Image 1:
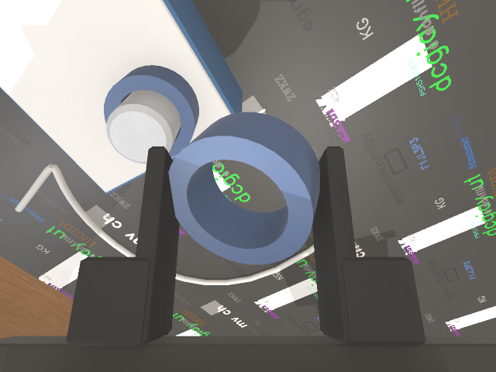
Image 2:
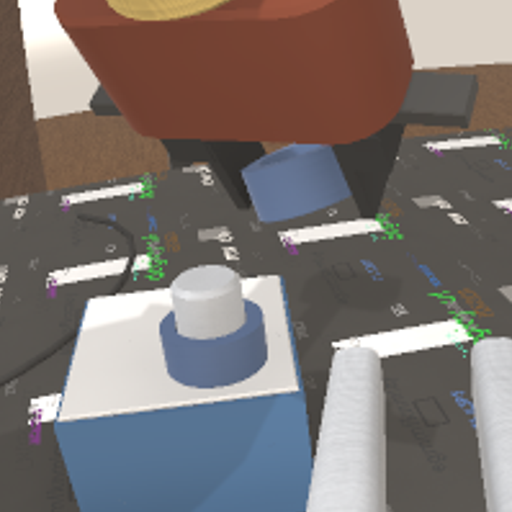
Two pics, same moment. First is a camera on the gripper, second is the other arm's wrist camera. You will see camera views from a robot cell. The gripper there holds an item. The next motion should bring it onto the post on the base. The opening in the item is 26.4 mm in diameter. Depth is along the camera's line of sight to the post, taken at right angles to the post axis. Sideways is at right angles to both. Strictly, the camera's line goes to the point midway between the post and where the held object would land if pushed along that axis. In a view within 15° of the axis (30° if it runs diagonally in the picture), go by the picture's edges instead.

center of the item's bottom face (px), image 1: [254, 175]
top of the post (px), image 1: [138, 137]
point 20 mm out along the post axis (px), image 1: [120, 164]
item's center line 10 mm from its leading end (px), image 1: [243, 193]
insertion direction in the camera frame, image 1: [0.00, -0.57, 0.82]
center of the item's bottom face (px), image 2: [315, 198]
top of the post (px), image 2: [204, 278]
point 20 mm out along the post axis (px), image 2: [197, 224]
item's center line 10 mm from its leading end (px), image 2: [305, 168]
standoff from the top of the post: 31.3 mm
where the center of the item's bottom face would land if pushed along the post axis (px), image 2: [322, 287]
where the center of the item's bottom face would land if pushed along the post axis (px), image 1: [252, 130]
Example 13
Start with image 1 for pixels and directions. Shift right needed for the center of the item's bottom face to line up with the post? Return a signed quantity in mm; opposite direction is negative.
-39.2
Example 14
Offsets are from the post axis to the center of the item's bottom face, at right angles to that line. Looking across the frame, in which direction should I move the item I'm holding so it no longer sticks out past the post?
To the left.
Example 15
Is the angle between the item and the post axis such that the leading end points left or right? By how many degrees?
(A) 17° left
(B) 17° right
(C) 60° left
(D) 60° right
B
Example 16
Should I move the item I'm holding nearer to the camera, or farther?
I should move it farther.
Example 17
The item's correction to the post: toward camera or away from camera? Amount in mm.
Away from camera, 18.6 mm.
